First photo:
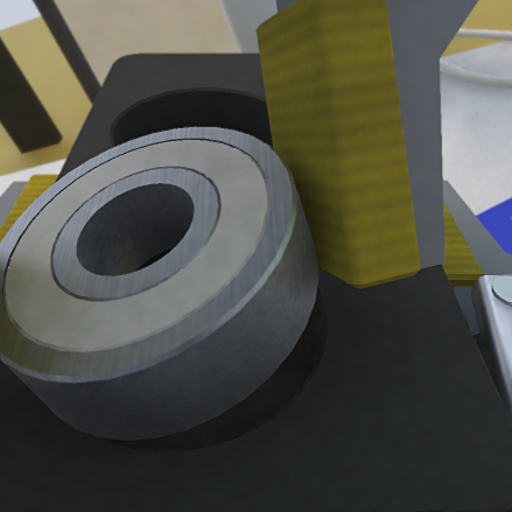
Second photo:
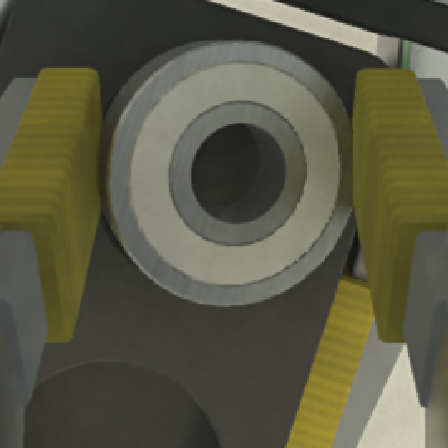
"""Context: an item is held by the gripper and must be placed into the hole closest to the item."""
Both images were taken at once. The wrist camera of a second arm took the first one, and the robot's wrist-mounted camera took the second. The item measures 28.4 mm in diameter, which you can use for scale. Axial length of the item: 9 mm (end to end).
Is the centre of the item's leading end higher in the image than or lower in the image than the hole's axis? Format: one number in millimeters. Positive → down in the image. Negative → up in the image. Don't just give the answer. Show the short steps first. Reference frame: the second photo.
Leading end at [216, 161], hole at [208, 170]
Gap along the axis ≈ 5.5 mm
Pushed straight in, it lands at [217, 154]
Its miss has a component of 15.9 px up in the image
Scale that way ≈ 8.08 px/mm
Offset = 15.9 / 8.08 = 2.0 mm
Final answer: -2.0

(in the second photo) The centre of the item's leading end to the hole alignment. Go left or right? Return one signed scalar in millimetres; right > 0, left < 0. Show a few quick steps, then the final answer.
Leading end at [216, 161], hole at [208, 170]
Gap along the axis ≈ 5.5 mm
Pushed straight in, it lands at [217, 154]
Its miss has a component of 9.3 px right
Scale that way ≈ 8.08 px/mm
Offset = 9.3 / 8.08 = 1.2 mm
Final answer: -1.2

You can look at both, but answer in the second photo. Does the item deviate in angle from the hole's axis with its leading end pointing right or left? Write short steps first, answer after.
Leading end at [216, 161]
10 mm back along its center line: [243, 175]
If it were straight, that would be at [214, 176]
The difference has a component of 29.2 px right
At about 9.54 px/mm, that's 29.2 / 9.54 = 3.1 mm
Its tail end leans asin(3.1 / 10) = 18° that way, so its leading end points left
Final answer: Left
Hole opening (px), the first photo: [182, 312]
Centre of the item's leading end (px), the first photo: [171, 288]
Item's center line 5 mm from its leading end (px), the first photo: [151, 254]
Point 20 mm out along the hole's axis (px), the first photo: [168, 145]
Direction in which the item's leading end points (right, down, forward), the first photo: [0.28, 0.75, 0.59]
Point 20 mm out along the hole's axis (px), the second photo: [201, 204]
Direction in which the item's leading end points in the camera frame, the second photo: [-0.30, 0.00, 0.95]
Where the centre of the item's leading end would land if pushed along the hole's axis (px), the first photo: [175, 328]
